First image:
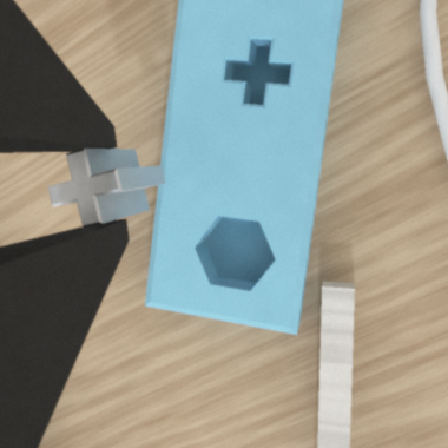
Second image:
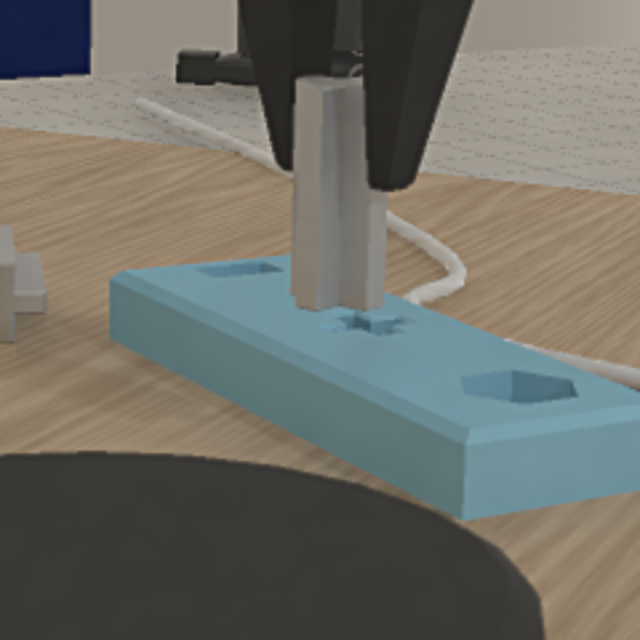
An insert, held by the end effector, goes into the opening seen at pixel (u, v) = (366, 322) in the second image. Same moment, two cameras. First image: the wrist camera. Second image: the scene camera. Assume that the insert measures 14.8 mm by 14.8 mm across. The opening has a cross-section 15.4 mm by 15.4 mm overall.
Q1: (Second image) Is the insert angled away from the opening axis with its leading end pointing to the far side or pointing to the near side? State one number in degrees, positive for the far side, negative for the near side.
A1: 0

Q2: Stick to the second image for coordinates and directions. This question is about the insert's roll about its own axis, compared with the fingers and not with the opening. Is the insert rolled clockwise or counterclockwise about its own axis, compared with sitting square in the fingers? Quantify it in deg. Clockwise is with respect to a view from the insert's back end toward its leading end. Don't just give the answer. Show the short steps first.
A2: Across its leading end, its midline runs from (301, 295) to (372, 310)
Square in the fingers, that would run from (304, 294) to (369, 311)
So it's rolled about 6° counterclockwise
=> counterclockwise, 6°

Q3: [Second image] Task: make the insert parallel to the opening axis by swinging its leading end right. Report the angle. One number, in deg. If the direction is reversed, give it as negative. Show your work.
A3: Leading end at (336, 302)
30 mm back along its center line: (342, 106)
If it were straight, that would be at (342, 106)
The difference has a component of 0.0 px right
At about 6.75 px/mm, that's 0.0 / 6.75 = 0.0 mm
Its back end leans asin(0.0 / 30) = 0° that way
=> 0

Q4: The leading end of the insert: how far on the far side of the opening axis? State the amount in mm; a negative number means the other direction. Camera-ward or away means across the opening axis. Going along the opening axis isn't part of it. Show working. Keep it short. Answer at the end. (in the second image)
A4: Leading end at (336, 302), opening at (366, 322)
Gap along the axis ≈ 12.0 mm
Pushed straight in, it lands at (333, 379)
Its miss has a component of 57.7 px to the near side
Scale that way ≈ 1.56 px/mm
Offset = 57.7 / 1.56 = 37.0 mm
=> -37.0

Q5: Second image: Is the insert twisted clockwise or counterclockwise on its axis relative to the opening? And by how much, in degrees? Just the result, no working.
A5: counterclockwise, 20°

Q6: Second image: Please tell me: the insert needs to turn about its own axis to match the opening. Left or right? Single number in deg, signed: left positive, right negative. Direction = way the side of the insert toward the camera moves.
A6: 20
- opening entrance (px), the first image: (256, 71)
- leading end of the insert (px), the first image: (134, 181)
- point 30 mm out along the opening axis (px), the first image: (237, 54)
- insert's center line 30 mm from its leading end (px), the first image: (89, 187)
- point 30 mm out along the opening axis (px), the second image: (372, 146)
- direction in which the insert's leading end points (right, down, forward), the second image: [-0.04, 0.98, 0.21]
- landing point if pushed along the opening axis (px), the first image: (148, 179)

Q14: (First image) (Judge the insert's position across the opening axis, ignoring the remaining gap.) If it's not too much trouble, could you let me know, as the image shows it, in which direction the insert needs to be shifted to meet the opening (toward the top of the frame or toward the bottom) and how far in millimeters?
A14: Toward the top of the frame, 26.1 mm

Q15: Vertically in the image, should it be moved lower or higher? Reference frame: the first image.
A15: Higher

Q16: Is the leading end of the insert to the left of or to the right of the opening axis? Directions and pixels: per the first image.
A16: left

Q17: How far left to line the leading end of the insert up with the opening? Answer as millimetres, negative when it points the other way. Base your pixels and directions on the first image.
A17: -26.6
